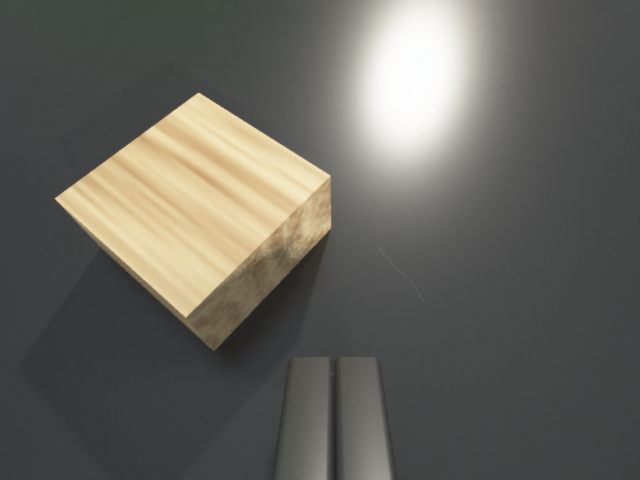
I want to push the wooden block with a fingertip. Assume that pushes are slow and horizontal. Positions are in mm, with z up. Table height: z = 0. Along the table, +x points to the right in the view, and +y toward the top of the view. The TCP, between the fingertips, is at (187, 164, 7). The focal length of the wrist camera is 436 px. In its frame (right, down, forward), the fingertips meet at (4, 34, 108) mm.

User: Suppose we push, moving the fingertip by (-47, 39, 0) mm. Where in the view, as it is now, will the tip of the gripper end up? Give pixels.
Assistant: (173, 244)

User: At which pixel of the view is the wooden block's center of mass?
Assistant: (205, 214)

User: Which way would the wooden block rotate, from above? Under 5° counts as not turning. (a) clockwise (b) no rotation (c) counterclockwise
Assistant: a

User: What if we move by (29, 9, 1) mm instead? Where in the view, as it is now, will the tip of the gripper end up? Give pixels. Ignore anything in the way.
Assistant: (445, 340)

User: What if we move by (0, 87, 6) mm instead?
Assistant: (329, 109)
